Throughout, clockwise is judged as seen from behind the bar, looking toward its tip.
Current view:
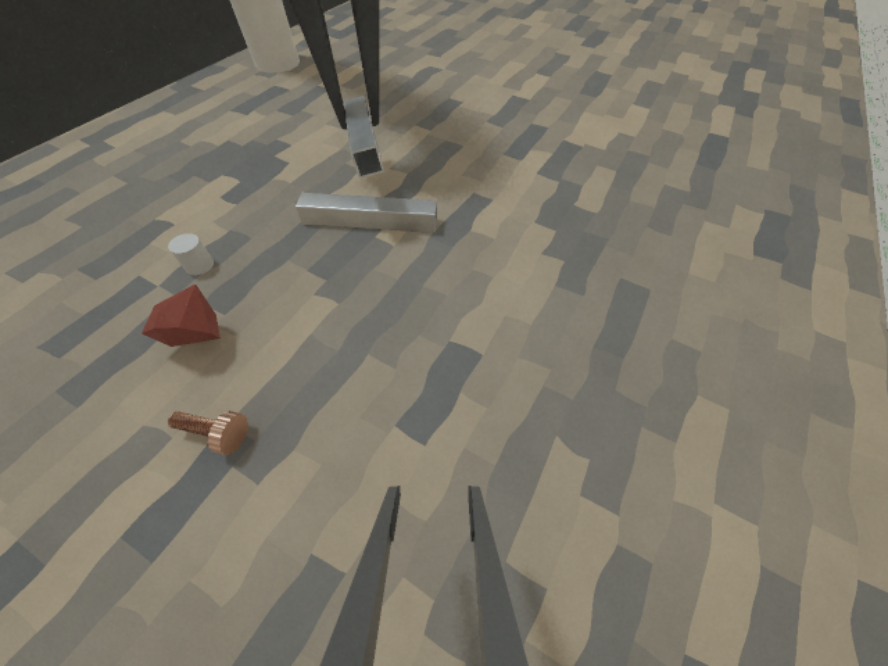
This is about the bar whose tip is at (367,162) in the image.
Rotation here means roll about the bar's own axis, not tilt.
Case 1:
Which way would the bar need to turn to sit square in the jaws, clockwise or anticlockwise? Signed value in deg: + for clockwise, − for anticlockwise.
-6.9
